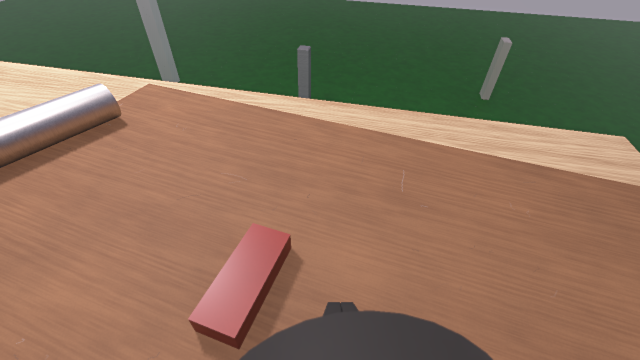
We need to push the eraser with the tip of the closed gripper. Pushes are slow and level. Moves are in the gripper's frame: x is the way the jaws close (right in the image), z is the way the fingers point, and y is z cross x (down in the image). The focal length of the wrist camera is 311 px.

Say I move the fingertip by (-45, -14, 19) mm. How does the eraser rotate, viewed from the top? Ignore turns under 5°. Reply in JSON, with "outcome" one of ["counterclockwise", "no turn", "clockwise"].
{"outcome": "counterclockwise"}
